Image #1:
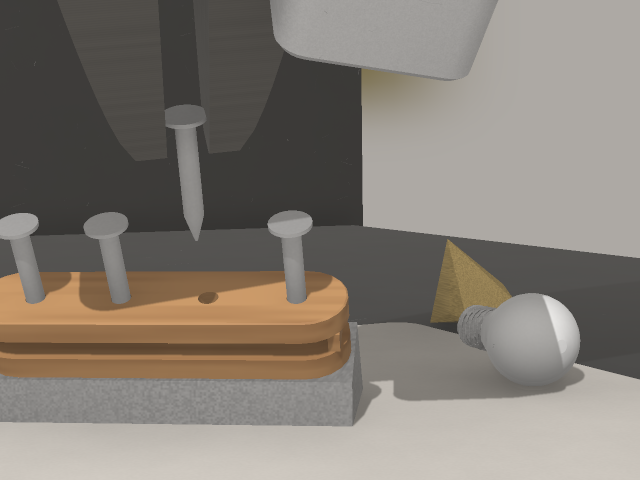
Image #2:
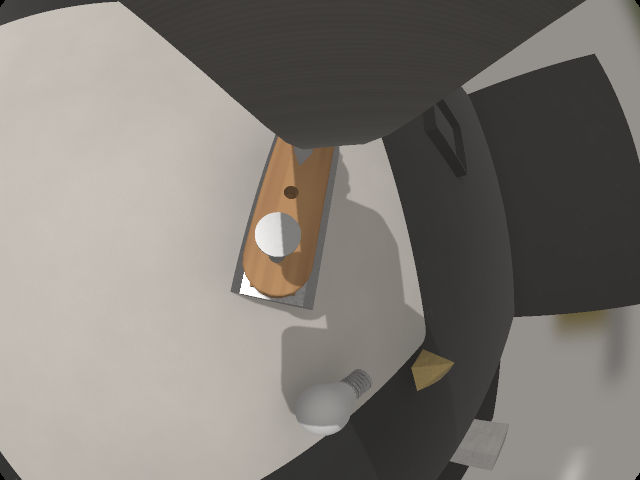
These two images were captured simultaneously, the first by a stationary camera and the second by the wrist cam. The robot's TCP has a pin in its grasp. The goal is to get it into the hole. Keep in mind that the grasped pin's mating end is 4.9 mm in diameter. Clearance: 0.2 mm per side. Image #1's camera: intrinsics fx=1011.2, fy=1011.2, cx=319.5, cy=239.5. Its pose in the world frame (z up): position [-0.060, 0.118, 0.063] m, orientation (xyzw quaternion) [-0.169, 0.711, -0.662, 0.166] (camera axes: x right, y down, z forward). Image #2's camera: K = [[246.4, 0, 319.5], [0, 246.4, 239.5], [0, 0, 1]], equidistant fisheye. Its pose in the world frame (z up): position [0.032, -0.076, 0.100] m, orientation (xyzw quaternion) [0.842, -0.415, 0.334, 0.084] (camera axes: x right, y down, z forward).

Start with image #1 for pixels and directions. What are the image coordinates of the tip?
(196, 240)
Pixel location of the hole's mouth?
(208, 297)
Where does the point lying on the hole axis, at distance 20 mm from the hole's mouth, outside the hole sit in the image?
(198, 231)
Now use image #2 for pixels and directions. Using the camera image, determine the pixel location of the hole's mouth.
(291, 192)
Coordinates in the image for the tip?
(300, 164)
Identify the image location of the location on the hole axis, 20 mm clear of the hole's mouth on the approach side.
(296, 159)
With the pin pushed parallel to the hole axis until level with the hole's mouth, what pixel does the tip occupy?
(294, 190)
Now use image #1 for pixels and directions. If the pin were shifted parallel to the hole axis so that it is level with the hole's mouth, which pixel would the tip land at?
(204, 295)
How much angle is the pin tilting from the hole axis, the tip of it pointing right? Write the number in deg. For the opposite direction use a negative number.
-2
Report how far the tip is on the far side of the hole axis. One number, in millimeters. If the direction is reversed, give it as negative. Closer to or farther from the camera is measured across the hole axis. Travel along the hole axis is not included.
1
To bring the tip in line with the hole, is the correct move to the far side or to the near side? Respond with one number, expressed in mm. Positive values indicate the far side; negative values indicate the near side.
-1
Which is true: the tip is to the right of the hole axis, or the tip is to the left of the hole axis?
Left
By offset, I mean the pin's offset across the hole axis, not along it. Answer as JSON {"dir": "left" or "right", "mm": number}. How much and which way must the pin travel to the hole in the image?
{"dir": "right", "mm": 1}
